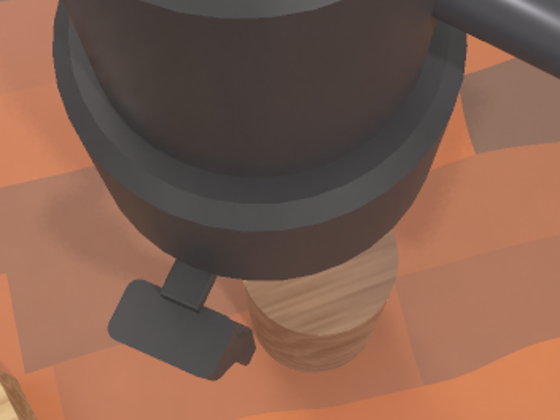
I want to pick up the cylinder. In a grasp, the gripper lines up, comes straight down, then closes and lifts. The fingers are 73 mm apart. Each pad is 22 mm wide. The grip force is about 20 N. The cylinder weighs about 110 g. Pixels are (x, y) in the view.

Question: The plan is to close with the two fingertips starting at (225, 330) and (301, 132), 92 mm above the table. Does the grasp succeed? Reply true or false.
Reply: false
